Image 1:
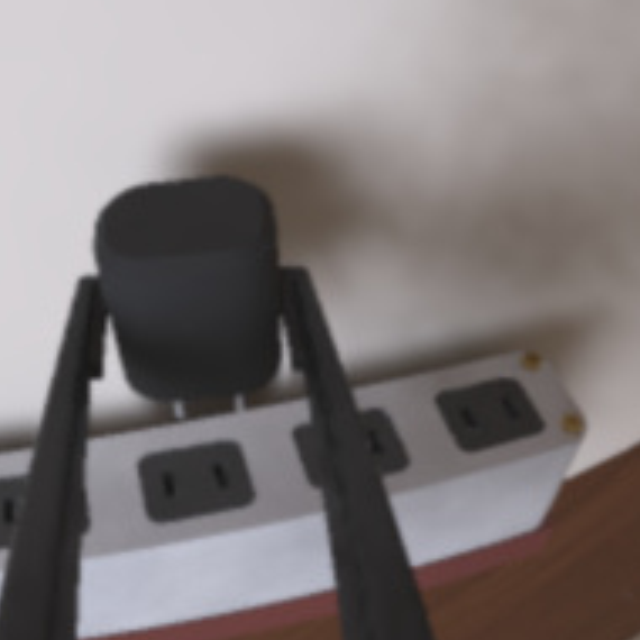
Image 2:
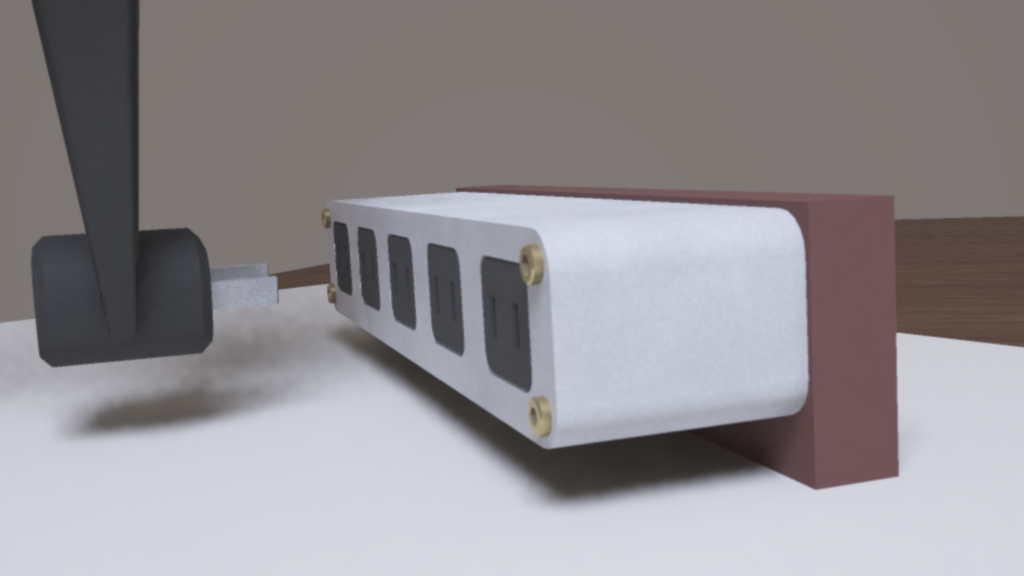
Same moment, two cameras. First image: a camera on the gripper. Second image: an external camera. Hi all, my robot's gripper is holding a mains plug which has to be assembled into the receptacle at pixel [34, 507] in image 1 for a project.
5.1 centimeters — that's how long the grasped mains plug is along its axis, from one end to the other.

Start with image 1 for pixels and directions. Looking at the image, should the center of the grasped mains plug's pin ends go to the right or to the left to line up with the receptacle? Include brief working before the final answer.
Tip at (209, 404), receptacle at (34, 507)
Gap along the axis ≈ 29.0 mm
Pushed straight in, it lands at (215, 481)
Its miss has a component of 182.9 px to the right
Scale that way ≈ 4.14 px/mm
Offset = 182.9 / 4.14 = 44.2 mm
So: Left

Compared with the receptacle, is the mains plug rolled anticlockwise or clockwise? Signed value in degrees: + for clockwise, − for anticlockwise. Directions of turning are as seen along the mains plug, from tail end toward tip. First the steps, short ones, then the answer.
Across its tip, its midline runs from (176, 407) to (242, 401)
Matched to the receptacle, that would run from (177, 412) to (242, 397)
So it's rolled about 9° clockwise
So: 9

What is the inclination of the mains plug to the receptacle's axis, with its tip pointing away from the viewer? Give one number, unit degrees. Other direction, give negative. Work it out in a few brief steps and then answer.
Tip at (209, 404)
50 mm back along its center line: (183, 218)
If it were straight, that would be at (196, 213)
The difference has a component of 2.2 px toward the viewer
At about 3.59 px/mm, that's 2.2 / 3.59 = 0.6 mm
Its tail end leans asin(0.6 / 50) = 1° that way, so its tip points away from the viewer
So: 1

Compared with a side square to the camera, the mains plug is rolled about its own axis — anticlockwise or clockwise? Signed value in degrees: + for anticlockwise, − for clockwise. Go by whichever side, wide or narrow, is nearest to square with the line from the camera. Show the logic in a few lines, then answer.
Across its tip, its midline runs from (176, 407) to (242, 401)
Square to the camera, that would run from (176, 409) to (242, 400)
So it's rolled about 4° clockwise
So: -4
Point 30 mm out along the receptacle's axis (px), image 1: (4, 431)
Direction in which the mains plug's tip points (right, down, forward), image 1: [0.10, 0.75, 0.66]
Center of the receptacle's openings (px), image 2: (444, 297)
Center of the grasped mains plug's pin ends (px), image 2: (273, 283)
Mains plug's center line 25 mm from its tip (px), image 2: (160, 291)
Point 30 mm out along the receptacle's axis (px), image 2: (295, 311)
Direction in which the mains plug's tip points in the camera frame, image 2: [0.93, -0.08, 0.35]
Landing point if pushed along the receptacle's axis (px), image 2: (396, 272)
